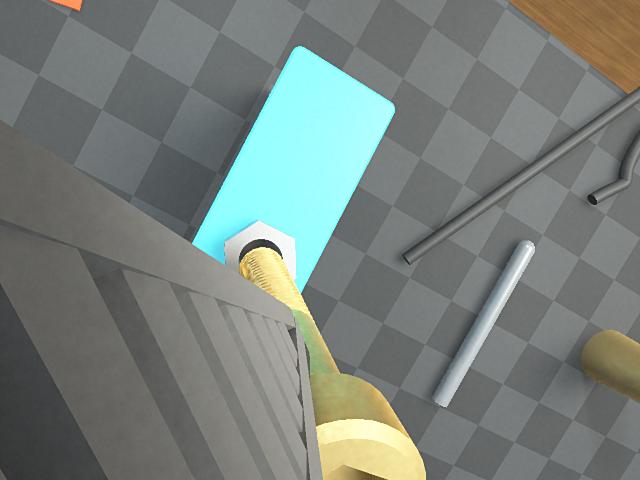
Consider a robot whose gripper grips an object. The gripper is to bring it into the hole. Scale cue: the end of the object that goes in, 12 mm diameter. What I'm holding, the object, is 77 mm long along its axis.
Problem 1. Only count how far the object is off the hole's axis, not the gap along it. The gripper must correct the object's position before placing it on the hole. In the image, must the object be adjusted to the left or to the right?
To the right
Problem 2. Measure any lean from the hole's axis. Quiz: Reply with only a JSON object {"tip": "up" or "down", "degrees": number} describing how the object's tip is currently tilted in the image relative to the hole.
{"tip": "up", "degrees": 8}
